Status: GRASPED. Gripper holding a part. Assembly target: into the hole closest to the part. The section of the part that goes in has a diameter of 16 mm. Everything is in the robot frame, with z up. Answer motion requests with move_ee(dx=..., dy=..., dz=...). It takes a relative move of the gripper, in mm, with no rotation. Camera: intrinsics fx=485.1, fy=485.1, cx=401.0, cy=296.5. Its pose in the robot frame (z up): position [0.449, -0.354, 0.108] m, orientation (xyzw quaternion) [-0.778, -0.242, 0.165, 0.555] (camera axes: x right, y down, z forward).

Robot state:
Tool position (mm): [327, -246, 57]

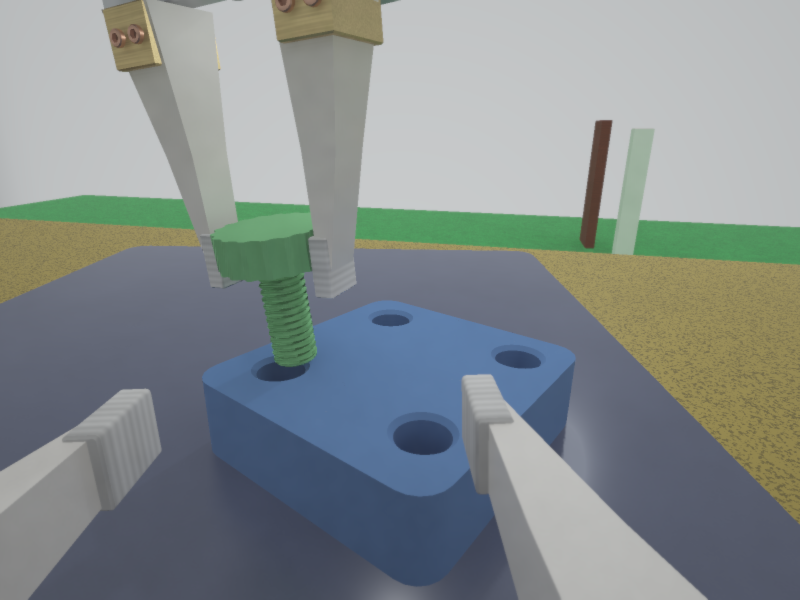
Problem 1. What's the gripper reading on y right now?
-246
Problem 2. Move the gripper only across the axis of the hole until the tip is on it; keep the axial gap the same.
move_ee(dx=0, dy=-8, dz=0)
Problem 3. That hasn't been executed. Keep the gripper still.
move_ee(dx=0, dy=0, dz=0)
